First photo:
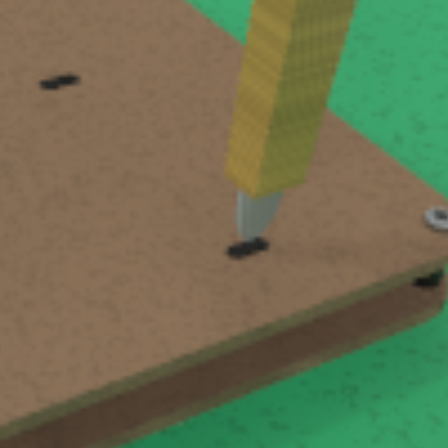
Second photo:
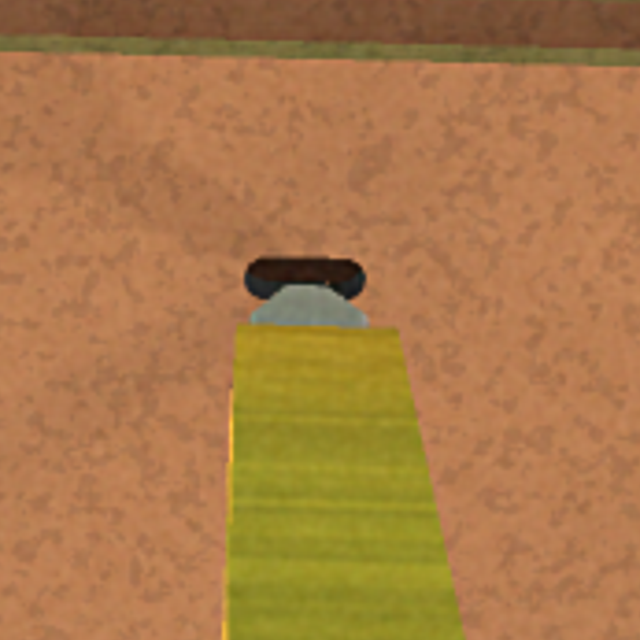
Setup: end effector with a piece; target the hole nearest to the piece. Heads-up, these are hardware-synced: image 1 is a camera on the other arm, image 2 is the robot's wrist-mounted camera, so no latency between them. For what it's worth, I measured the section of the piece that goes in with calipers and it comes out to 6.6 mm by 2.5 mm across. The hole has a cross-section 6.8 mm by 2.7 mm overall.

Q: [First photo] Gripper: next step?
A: It's lined up and straight, so push it straight in.
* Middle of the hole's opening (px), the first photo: (248, 248)
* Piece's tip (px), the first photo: (250, 237)
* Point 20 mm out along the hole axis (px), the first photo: (277, 120)
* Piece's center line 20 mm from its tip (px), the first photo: (280, 107)
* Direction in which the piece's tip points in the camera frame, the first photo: [-0.12, 0.83, 0.55]
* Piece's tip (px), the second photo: (306, 294)
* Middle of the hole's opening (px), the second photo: (304, 279)
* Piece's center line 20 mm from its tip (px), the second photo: (321, 483)
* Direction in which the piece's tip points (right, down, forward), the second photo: [0.06, -0.60, 0.80]
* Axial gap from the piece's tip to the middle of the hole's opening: 2 mm
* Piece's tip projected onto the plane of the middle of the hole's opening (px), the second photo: (304, 279)
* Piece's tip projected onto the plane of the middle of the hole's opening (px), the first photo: (248, 248)
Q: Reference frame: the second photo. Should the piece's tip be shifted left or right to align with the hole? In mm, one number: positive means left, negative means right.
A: 0
